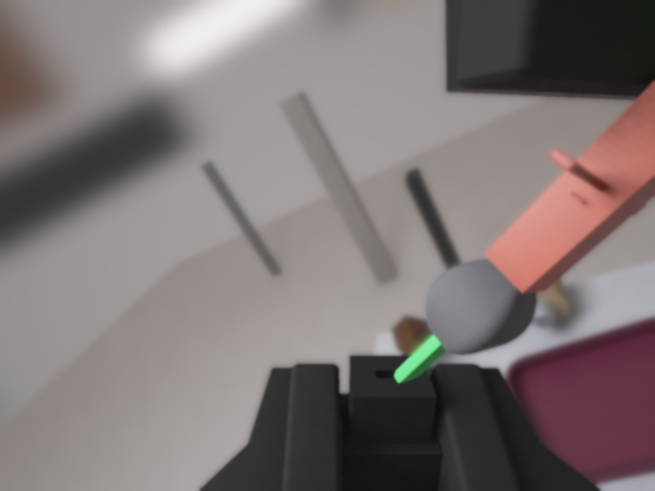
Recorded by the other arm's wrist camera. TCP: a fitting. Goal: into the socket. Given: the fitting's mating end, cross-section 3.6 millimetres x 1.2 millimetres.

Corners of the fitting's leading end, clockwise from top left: [394, 376], [407, 372], [412, 379], [398, 383]
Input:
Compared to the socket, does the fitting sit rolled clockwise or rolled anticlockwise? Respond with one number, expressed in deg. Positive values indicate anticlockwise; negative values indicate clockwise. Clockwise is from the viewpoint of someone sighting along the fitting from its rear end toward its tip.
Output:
36
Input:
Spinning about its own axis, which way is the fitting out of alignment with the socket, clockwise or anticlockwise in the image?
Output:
It's out anticlockwise.
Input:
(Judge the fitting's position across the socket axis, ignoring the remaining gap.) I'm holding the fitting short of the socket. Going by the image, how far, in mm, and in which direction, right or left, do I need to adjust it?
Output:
2 mm, left
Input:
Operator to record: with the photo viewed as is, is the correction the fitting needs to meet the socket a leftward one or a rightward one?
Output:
Leftward
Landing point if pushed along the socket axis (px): [398, 432]
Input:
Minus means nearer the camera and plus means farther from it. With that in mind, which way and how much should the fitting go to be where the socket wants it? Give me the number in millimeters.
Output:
+10 mm
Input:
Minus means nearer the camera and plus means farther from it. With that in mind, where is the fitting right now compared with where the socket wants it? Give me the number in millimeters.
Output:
-10 mm
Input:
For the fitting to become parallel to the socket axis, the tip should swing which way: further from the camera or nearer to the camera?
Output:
Nearer
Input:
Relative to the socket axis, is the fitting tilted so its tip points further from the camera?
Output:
Yes
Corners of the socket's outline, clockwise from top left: [374, 370], [402, 370], [405, 378], [376, 378]
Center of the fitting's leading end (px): [403, 377]
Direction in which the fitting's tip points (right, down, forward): [-0.51, 0.72, 0.47]
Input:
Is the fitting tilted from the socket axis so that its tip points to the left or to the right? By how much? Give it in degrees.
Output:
32° left
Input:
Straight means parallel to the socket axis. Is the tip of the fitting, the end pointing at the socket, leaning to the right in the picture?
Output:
No
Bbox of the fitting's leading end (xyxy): [394, 372, 412, 383]
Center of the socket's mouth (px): [389, 374]
